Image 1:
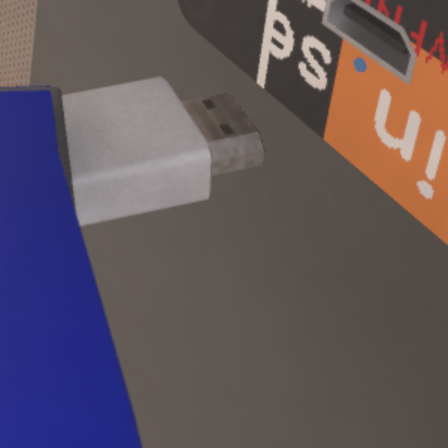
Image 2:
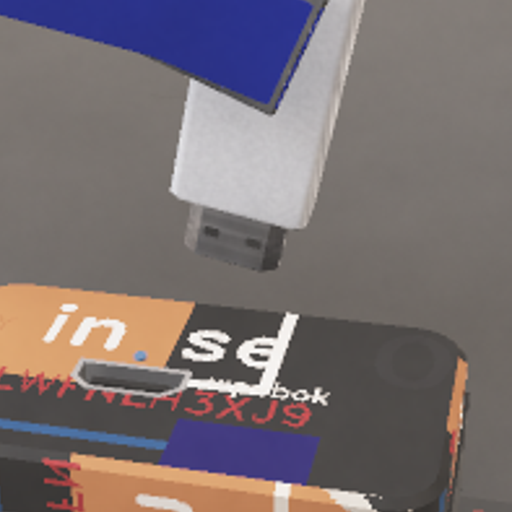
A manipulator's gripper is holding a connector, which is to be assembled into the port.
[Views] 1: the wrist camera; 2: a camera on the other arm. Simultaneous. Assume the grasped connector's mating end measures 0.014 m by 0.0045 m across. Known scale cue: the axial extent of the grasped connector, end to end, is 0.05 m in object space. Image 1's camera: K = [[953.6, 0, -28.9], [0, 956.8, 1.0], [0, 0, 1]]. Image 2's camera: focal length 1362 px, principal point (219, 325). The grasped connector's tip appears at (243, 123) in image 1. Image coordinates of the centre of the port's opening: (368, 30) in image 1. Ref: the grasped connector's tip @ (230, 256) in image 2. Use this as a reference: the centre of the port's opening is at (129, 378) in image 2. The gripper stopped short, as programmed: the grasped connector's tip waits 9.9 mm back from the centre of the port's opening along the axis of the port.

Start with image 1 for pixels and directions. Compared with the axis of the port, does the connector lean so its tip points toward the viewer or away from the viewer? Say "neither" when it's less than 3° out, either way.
toward
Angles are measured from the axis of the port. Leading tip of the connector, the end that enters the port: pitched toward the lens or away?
Toward the lens
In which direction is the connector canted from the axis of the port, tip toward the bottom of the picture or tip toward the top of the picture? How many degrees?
5° down
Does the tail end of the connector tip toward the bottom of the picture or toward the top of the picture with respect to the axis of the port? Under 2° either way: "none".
up
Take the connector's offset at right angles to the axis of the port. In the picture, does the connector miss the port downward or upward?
It misses downward in the picture.
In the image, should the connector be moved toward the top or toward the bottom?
Top
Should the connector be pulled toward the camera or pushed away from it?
pulled
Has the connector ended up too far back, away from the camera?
Yes
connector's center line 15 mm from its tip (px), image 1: (147, 142)
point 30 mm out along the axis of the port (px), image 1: (175, 87)
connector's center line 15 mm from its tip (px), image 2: (250, 163)
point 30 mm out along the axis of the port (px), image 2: (116, 184)
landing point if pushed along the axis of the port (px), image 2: (231, 314)
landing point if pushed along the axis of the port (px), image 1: (298, 105)
